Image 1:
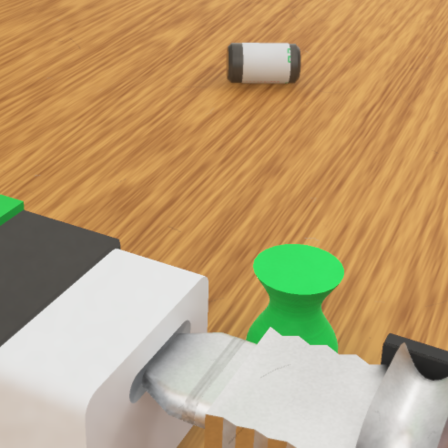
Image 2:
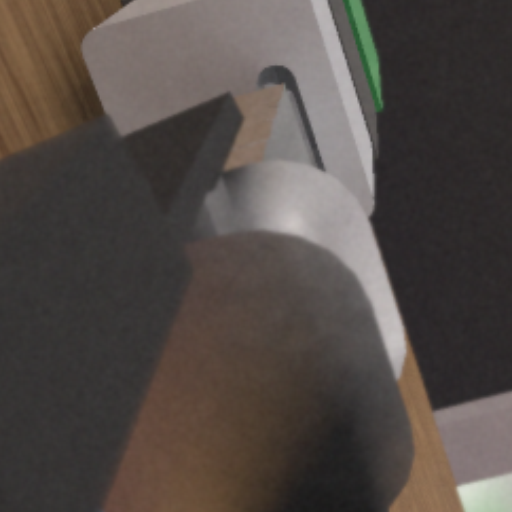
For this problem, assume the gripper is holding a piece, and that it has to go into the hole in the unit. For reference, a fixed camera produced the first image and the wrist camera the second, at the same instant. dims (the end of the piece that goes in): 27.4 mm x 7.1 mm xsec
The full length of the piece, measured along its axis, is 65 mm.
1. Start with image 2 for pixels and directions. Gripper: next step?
It's lined up and straight, so guide it straight in.
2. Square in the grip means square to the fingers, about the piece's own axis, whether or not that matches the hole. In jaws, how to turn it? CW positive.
-7°
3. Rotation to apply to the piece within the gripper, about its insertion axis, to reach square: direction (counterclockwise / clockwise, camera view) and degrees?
counterclockwise, 7°
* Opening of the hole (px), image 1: (161, 359)
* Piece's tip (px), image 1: (162, 359)
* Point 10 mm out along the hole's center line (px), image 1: (200, 373)
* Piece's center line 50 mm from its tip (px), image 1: (371, 435)
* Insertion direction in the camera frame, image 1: [-0.89, -0.24, 0.39]
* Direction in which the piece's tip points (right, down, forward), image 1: [-0.89, -0.24, 0.39]
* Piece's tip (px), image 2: (293, 130)
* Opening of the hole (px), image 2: (292, 130)
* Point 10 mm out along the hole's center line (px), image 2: (286, 154)
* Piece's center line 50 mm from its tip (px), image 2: (253, 306)
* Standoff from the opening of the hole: 0.2 mm
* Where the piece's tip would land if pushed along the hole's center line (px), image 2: (293, 130)
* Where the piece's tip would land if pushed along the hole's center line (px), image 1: (161, 359)
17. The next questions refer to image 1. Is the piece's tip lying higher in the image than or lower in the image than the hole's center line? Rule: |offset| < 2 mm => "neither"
neither
